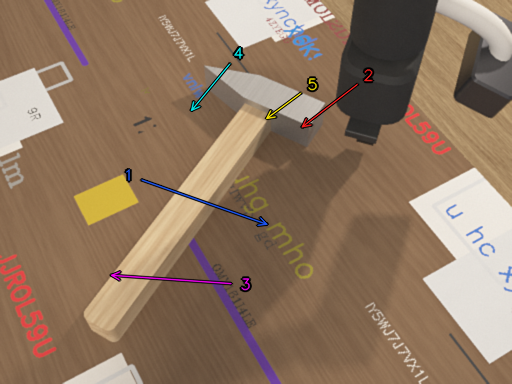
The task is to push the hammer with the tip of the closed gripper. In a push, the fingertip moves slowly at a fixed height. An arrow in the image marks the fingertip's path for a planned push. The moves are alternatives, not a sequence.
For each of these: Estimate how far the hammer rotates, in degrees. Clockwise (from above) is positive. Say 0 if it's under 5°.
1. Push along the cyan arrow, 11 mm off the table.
-35
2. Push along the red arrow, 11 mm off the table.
23
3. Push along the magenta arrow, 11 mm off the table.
12
